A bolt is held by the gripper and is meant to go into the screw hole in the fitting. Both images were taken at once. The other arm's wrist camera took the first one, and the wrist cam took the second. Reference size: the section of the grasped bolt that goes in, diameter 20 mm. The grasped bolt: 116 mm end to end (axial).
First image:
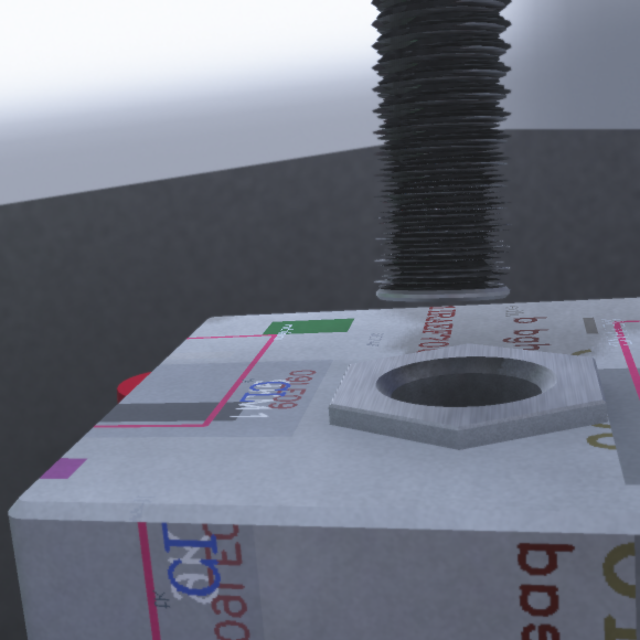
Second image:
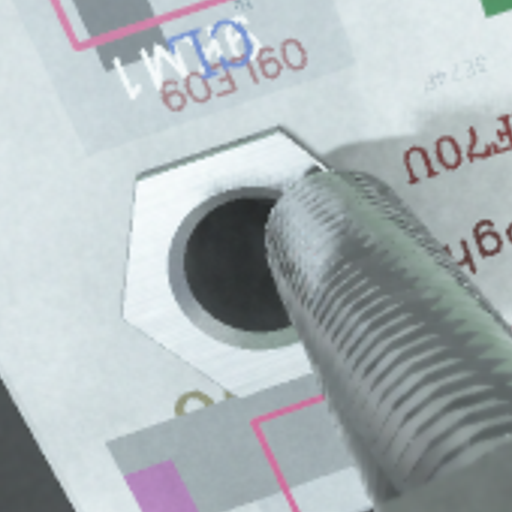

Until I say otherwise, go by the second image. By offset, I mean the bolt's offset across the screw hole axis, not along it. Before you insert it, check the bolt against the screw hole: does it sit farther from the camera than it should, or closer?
Closer
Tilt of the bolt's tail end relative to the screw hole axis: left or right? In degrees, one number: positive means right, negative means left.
9
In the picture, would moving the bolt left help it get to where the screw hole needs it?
Yes
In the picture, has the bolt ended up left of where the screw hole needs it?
No
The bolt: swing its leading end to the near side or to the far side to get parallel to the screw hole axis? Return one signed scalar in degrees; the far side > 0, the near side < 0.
-2
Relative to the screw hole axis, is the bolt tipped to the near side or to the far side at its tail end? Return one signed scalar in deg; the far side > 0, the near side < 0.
-2
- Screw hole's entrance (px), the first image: (464, 380)
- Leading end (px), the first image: (441, 297)
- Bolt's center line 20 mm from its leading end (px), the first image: (441, 163)
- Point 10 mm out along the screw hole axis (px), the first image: (460, 310)
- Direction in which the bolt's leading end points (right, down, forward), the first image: [0.03, 1.00, 0.08]
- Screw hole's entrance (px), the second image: (257, 270)
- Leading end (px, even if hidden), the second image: (338, 238)
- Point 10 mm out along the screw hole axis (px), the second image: (254, 295)
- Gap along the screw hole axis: 9 mm
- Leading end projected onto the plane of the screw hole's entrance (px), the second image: (337, 219)
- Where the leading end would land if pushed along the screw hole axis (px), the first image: (445, 355)
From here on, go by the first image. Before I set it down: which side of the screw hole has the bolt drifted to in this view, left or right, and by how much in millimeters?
Left, 2 millimeters
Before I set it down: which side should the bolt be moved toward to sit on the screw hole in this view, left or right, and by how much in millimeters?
Right, 2 millimeters
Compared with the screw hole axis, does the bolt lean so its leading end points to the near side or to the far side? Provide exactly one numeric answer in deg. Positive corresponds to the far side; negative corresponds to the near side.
-9
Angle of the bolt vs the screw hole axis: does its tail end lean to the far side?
Yes
